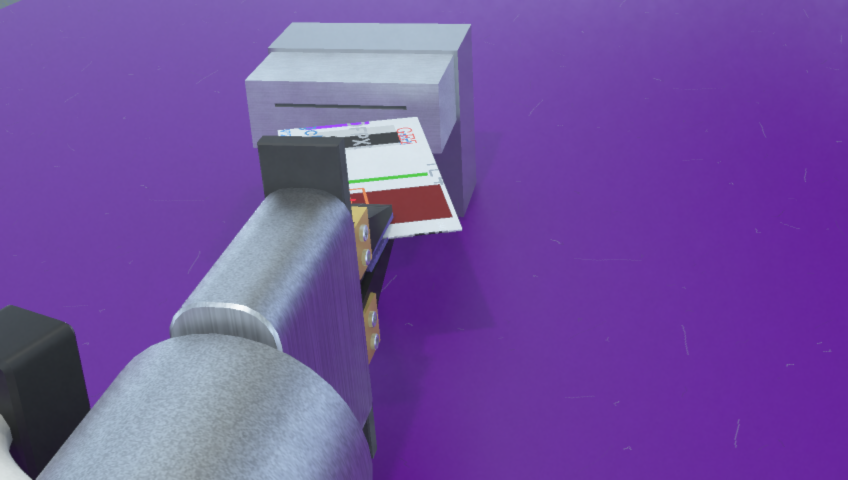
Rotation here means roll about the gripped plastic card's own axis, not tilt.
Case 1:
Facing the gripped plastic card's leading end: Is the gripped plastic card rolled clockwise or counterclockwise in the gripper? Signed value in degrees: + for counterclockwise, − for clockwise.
2

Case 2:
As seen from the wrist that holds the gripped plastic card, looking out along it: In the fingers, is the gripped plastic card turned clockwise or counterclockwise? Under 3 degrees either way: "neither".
neither

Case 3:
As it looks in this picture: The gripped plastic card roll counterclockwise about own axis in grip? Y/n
No
